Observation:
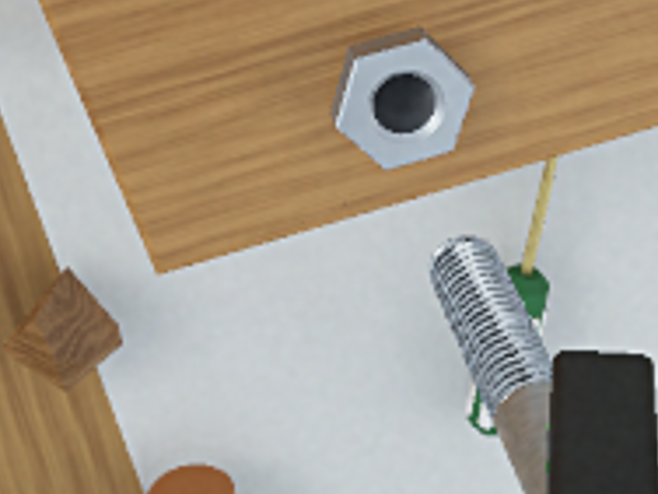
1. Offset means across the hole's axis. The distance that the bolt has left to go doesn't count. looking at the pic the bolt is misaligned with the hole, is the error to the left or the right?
to the left
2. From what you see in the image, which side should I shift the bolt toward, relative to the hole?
The right
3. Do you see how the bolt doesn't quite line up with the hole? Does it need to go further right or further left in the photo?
It needs to go further right.
